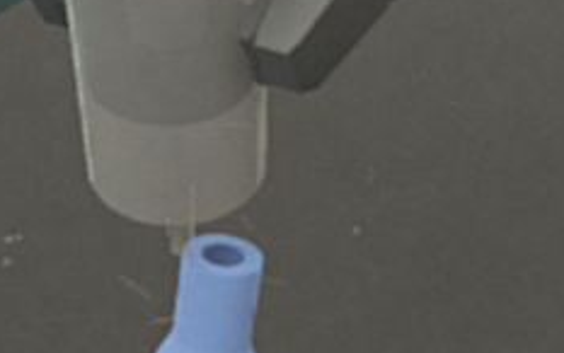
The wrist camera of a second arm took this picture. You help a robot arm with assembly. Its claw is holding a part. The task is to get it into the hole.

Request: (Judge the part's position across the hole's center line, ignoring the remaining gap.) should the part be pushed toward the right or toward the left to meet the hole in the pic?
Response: toward the right
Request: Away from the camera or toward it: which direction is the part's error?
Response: Toward the camera.
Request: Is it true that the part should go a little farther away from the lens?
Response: Yes
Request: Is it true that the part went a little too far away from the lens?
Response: No
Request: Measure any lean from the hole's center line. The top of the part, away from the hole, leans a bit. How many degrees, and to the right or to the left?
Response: 7° to the left
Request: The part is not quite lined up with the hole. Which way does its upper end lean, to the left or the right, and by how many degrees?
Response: To the left, 7°
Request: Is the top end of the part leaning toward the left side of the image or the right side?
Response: Left side
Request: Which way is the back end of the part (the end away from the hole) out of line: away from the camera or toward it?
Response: Toward it
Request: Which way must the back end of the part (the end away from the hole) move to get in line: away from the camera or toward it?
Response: Away from the camera
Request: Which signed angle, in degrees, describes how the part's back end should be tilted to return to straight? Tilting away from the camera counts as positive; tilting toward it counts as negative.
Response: +16°
